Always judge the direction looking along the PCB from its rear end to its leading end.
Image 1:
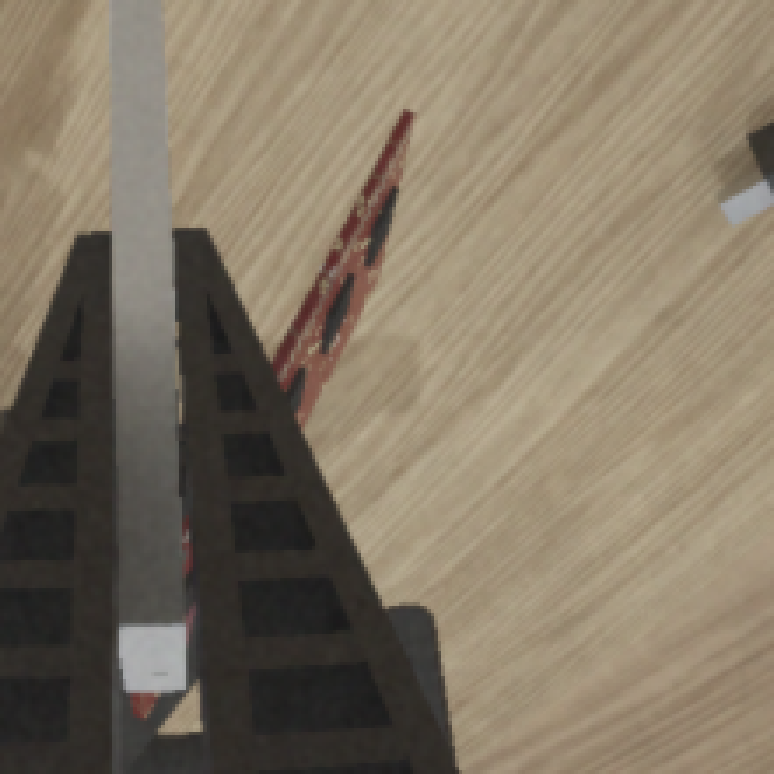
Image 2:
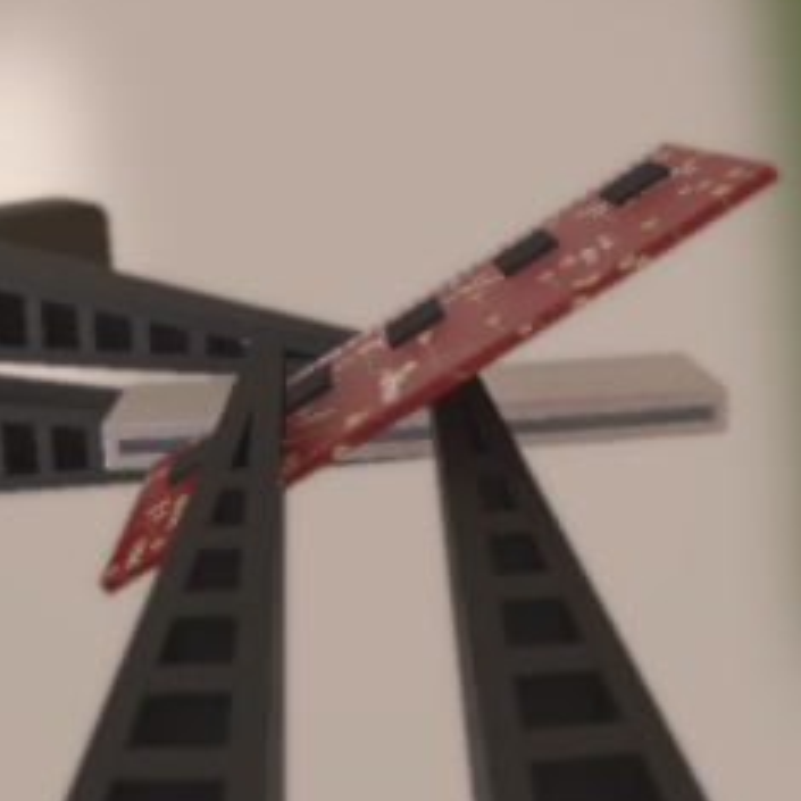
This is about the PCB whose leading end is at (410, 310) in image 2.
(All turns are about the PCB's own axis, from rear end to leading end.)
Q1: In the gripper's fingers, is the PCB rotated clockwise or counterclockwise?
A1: Counterclockwise

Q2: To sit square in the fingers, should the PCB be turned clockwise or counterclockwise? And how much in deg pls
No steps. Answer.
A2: 29.2° clockwise
